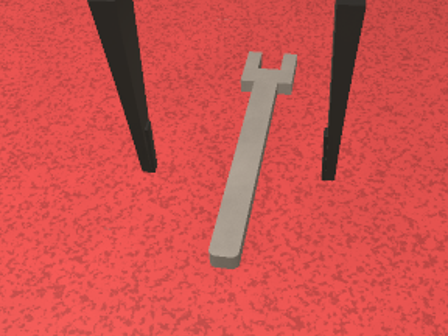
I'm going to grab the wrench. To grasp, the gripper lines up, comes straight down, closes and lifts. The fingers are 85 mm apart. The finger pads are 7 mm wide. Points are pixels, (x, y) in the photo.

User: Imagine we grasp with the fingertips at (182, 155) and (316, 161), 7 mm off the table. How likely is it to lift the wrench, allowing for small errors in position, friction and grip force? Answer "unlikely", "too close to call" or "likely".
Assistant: too close to call
